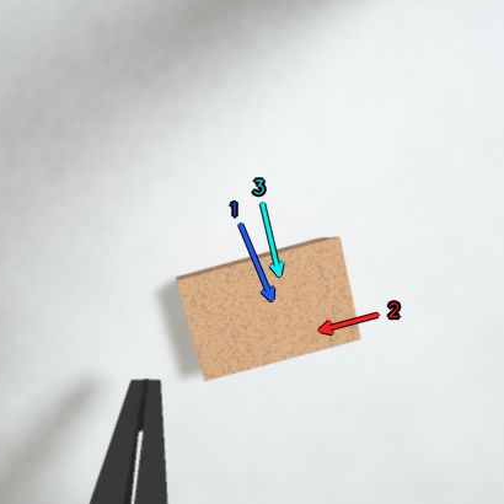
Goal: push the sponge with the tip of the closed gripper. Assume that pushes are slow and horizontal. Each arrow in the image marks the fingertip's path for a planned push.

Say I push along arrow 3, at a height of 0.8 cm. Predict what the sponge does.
It slides, and turns clockwise by about 20° (seen from above).
